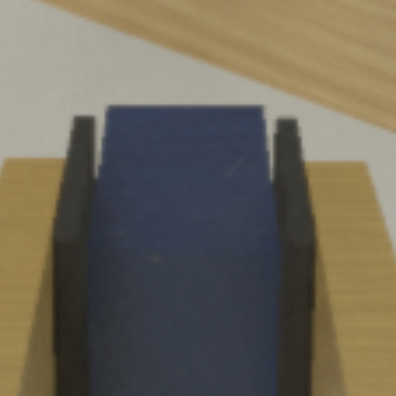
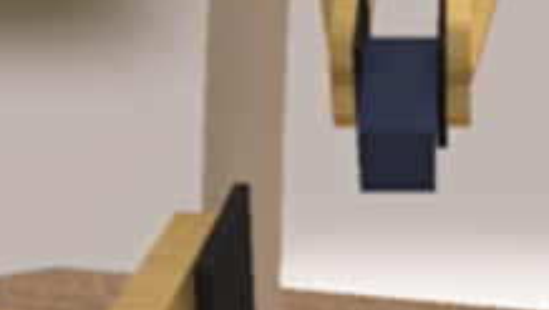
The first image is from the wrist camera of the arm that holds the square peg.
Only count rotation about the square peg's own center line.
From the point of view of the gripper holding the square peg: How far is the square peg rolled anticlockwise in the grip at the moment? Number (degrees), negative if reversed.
0

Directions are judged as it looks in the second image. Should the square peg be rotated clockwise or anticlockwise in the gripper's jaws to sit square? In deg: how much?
0°

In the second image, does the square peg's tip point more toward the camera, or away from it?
Toward
